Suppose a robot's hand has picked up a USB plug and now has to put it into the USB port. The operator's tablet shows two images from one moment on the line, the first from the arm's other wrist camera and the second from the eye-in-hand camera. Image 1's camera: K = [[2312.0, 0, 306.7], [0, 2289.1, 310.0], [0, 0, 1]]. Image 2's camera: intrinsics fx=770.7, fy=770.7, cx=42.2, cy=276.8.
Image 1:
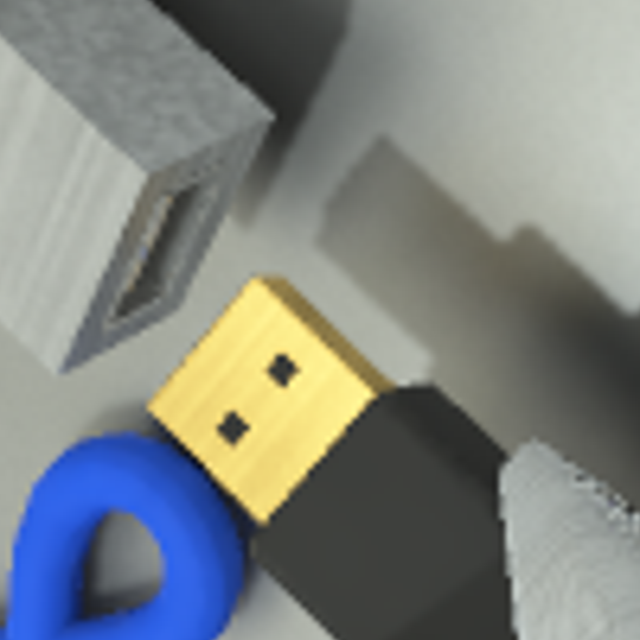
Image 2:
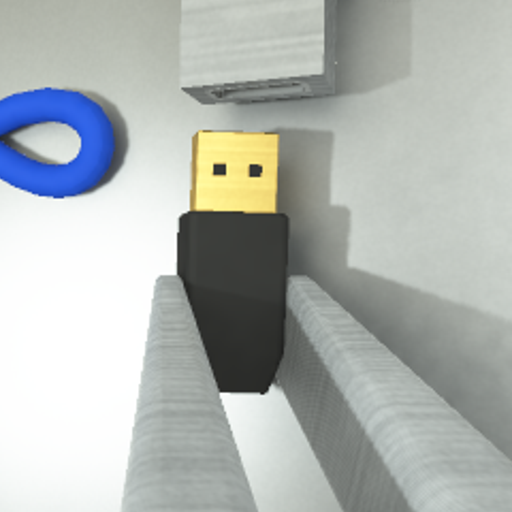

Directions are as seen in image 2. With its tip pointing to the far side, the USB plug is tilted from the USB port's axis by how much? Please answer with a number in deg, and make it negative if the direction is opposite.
0
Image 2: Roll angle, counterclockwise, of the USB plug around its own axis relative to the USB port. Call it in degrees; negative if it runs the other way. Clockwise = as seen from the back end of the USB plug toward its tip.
-28
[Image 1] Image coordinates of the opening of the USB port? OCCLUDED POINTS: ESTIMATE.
[163, 248]
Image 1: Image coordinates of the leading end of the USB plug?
[212, 339]
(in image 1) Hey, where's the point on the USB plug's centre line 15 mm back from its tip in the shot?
[369, 494]
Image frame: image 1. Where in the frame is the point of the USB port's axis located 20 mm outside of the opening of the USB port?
[376, 450]
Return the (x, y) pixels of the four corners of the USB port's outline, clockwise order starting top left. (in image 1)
[167, 196], [221, 169], [160, 296], [108, 324]
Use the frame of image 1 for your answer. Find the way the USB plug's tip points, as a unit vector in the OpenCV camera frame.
[-0.69, -0.67, 0.26]
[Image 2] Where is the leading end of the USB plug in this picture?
[235, 133]
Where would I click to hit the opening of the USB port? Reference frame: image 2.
[257, 90]
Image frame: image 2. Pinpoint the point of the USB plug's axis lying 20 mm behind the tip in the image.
[229, 267]
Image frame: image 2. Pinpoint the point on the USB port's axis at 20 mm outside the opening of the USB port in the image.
[255, 226]
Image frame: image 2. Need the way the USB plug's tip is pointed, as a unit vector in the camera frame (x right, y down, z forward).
[0.03, -1.00, -0.02]
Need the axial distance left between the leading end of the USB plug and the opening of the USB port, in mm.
6.1
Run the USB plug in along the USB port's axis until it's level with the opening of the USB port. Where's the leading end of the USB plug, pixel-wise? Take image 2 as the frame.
[235, 93]
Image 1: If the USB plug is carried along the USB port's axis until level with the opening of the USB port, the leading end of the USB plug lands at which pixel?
[150, 279]
